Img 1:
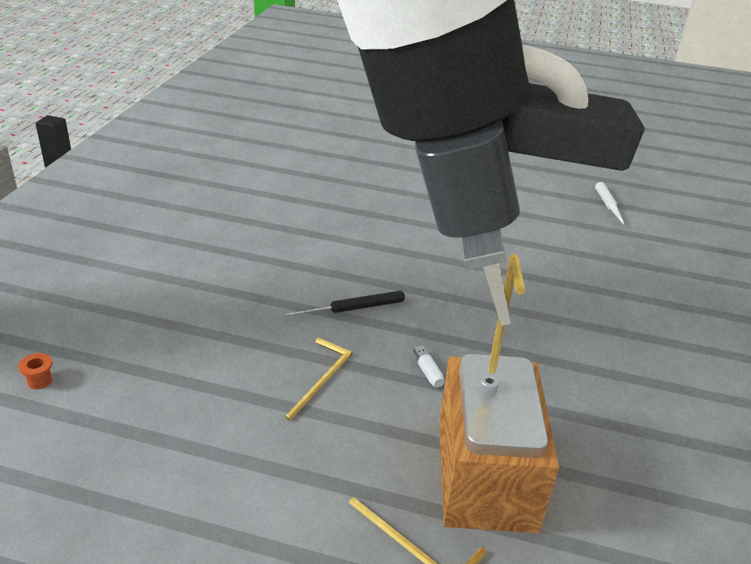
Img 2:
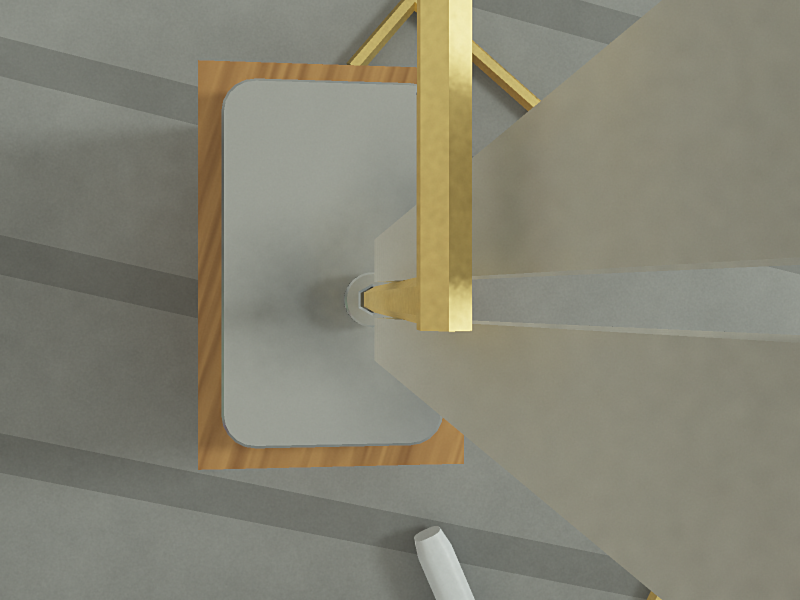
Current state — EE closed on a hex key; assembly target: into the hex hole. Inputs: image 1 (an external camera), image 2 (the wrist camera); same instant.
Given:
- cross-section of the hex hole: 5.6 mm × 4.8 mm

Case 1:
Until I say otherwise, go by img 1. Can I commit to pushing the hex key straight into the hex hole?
Yes. It's lined up and straight, so push it straight in.
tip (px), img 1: [491, 371]
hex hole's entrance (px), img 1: [490, 380]
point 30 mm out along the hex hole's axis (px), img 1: [497, 343]
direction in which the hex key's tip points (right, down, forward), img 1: [-0.06, 0.81, 0.58]
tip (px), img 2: [375, 299]
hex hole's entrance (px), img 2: [372, 299]
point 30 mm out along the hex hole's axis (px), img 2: [385, 299]
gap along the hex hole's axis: 7.5 mm
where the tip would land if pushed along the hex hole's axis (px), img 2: [372, 299]
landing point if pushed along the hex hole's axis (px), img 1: [490, 380]
